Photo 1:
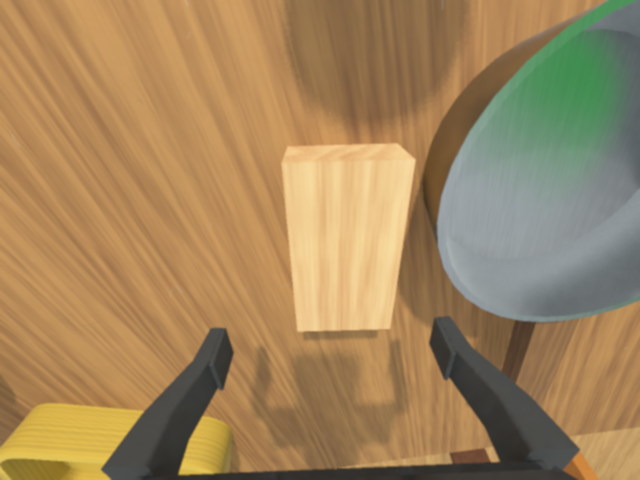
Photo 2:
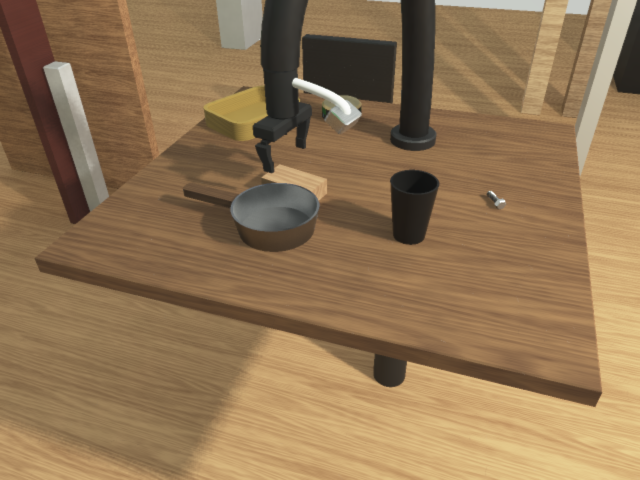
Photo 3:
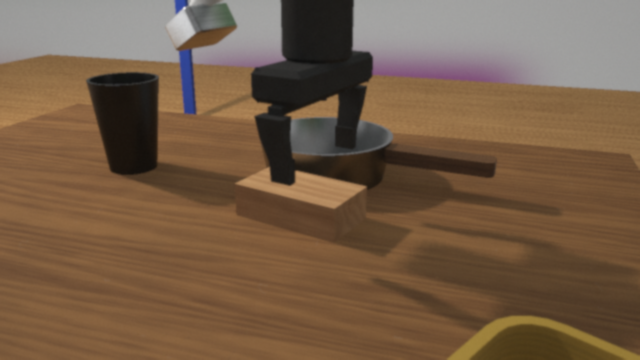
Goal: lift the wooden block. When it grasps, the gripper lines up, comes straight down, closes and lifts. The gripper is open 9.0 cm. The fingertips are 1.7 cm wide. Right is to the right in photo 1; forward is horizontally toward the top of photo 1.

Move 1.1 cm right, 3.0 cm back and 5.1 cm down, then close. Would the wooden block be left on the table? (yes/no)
no

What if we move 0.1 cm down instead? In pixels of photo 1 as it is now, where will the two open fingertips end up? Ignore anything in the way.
(231, 338) and (430, 329)

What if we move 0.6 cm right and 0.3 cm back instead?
(244, 344) and (443, 334)
